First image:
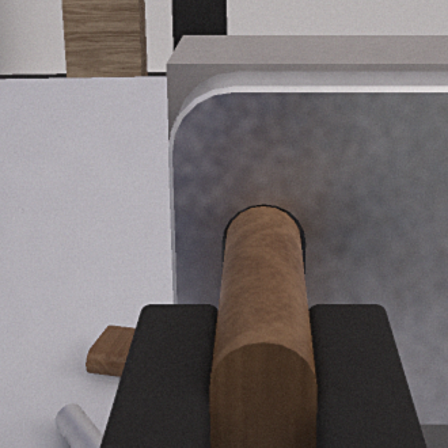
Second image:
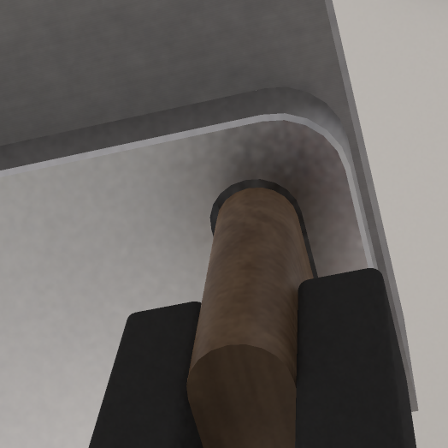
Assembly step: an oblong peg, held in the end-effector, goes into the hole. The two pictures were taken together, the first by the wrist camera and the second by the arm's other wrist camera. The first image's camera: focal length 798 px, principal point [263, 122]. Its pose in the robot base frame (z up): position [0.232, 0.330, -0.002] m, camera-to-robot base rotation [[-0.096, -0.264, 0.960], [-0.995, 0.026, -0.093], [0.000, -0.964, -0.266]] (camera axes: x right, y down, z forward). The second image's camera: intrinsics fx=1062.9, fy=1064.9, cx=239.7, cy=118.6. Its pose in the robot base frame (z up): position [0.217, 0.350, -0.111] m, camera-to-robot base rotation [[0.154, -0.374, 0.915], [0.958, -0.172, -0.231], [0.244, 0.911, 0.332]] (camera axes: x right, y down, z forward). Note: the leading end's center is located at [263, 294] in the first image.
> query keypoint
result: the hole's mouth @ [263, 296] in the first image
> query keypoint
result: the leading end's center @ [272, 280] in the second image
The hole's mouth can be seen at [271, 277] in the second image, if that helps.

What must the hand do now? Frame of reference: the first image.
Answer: It's lined up and straight, so slide it straight in.
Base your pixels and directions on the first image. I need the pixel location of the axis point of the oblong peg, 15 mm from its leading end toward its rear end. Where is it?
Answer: [263, 357]
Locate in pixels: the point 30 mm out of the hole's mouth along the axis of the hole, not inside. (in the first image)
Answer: [264, 447]
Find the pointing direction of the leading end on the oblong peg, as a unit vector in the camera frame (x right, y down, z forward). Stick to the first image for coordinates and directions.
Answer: [0.00, -0.27, 0.96]
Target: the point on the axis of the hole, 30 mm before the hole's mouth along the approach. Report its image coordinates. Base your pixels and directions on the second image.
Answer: [260, 439]
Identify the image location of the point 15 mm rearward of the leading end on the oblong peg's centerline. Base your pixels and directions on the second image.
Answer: [268, 351]
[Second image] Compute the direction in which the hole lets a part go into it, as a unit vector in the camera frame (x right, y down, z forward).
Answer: [0.06, -0.36, 0.93]
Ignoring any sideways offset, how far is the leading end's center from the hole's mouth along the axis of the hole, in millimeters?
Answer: 0.2 mm
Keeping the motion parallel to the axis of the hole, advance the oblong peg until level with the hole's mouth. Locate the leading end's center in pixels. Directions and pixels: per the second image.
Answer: [272, 279]
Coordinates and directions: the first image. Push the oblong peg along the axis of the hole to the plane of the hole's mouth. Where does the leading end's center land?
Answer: [263, 293]
